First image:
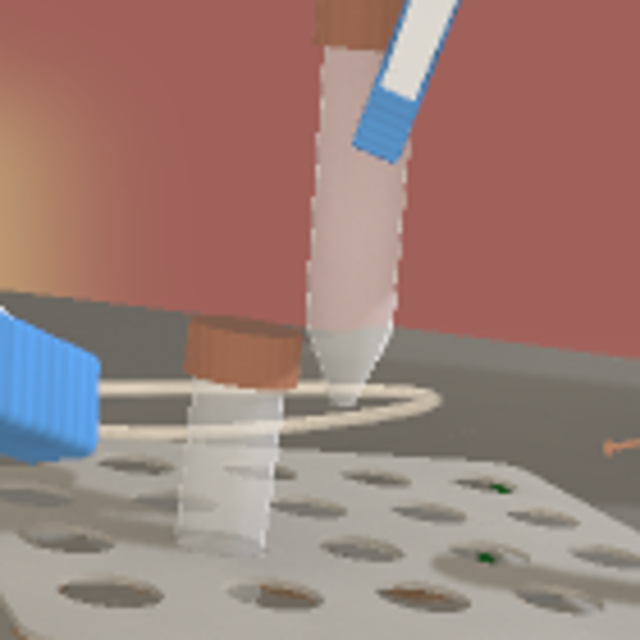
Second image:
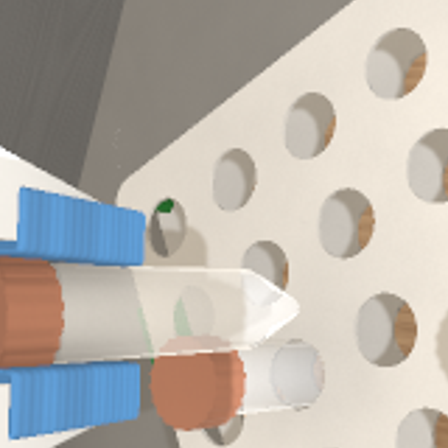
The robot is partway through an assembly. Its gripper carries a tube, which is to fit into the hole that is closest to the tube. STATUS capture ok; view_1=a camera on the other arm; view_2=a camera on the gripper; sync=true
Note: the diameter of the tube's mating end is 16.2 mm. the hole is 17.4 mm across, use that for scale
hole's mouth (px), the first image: [359, 547]
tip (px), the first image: [342, 404]
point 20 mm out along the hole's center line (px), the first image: [375, 445]
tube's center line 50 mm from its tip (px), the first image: [365, 124]
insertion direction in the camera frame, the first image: [-0.16, 0.93, 0.34]
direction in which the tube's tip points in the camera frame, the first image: [-0.10, 0.92, 0.38]
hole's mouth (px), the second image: [384, 330]
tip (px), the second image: [292, 307]
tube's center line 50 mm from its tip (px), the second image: [94, 312]
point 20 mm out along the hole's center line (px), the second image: [335, 330]
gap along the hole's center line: 26 mm
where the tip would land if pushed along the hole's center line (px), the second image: [358, 310]
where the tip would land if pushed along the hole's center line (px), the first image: [323, 535]
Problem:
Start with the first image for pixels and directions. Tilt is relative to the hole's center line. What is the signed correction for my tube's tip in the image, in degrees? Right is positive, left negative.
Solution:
-4°
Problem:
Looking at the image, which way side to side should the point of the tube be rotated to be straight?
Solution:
Left
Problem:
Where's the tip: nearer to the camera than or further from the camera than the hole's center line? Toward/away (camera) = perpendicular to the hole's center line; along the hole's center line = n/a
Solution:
further
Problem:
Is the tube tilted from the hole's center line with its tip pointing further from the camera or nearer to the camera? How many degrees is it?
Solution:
further, 2 degrees
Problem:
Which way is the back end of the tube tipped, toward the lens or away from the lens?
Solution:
Toward the lens
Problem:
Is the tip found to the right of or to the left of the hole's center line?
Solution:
left
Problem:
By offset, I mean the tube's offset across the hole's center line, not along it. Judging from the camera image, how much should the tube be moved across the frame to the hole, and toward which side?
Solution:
7 mm toward the right
